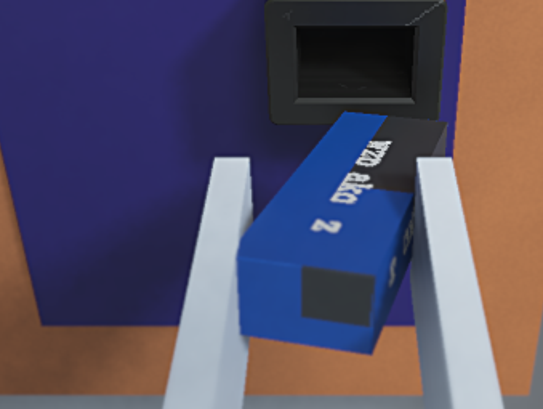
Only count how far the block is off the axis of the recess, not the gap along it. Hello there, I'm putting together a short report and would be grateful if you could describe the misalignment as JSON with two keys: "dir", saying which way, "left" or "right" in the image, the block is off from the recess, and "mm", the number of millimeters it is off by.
{"dir": "right", "mm": 5}
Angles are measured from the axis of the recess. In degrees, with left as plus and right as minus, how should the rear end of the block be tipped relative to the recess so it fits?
-13°
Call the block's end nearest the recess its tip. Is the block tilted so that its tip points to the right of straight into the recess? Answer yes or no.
yes
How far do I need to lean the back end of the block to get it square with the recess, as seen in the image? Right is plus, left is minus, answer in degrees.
13°
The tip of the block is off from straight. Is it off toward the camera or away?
away
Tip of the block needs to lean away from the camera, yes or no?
No
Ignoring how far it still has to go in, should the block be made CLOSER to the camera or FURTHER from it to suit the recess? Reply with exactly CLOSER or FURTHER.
CLOSER
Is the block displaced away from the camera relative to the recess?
Yes
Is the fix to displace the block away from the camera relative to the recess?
No
